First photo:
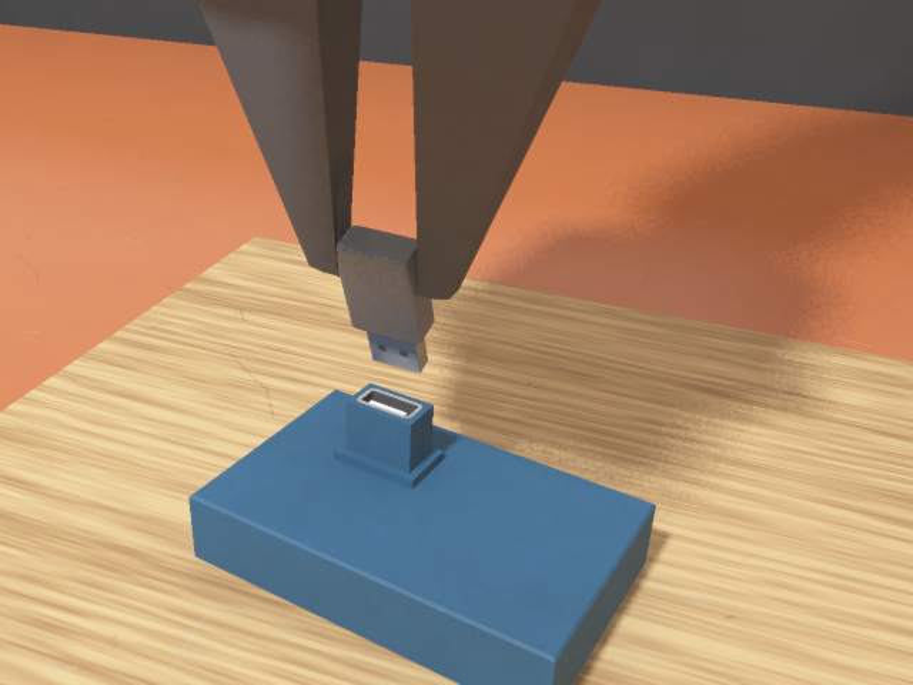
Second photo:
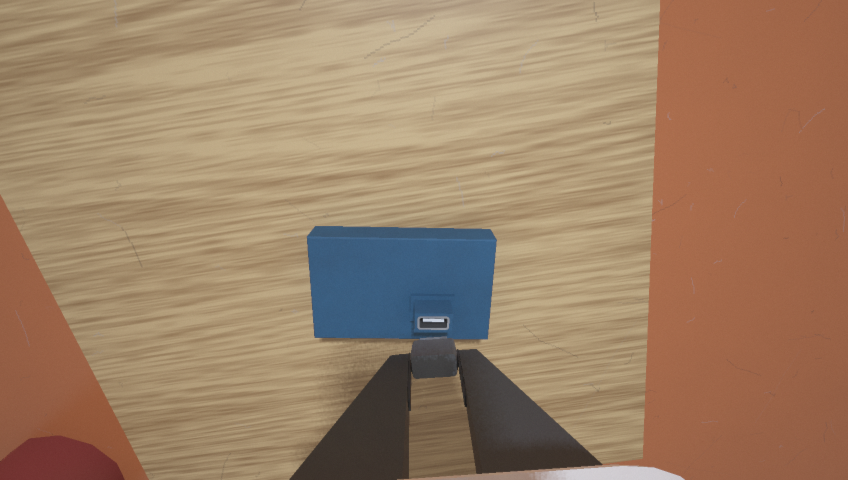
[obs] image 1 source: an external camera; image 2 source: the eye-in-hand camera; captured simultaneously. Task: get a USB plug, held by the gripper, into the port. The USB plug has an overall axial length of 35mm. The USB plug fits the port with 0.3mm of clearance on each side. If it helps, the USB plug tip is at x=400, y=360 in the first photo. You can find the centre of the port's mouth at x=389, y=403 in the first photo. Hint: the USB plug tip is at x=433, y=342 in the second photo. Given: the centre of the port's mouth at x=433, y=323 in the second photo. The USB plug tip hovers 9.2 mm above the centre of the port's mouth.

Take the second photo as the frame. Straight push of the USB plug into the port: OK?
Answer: Not yet. Tilt the USB plug's rear end 20° away from the camera, pivoting on its leading end. Roll it 5° clockwise, as seen from its rear end. Move the USB plug 1 mm right and 4 mm towards the camera. Then push it straight in.
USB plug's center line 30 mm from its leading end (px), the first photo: x=381, y=262
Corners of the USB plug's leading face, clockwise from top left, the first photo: x=381, y=346, x=429, y=360, x=420, y=374, x=372, y=360
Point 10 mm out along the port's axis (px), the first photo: x=390, y=364
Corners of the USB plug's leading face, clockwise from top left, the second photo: x=419, y=338, x=447, y=336, x=447, y=346, x=420, y=348
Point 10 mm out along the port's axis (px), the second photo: x=434, y=335
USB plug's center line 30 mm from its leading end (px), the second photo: x=434, y=362
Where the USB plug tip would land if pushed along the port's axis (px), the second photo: x=432, y=330
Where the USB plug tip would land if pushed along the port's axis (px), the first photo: x=399, y=395

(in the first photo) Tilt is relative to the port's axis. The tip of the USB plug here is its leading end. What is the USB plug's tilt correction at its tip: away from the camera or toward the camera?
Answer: The tip needs 19° toward the camera.
